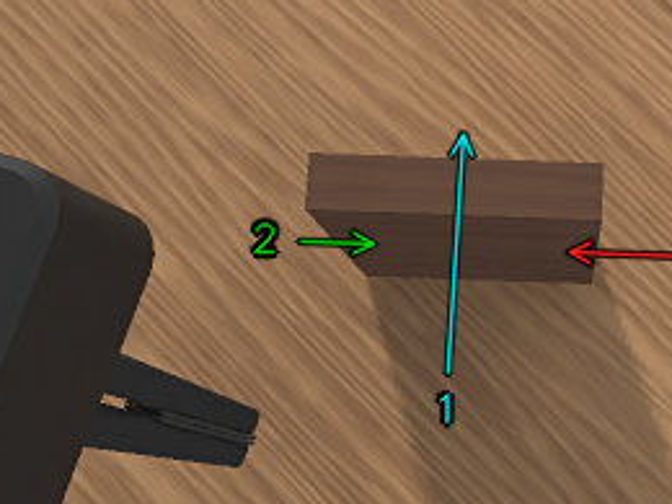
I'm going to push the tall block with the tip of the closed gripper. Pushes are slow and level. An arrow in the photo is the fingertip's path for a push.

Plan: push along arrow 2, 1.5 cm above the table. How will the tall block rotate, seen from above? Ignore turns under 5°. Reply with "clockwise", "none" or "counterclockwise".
none
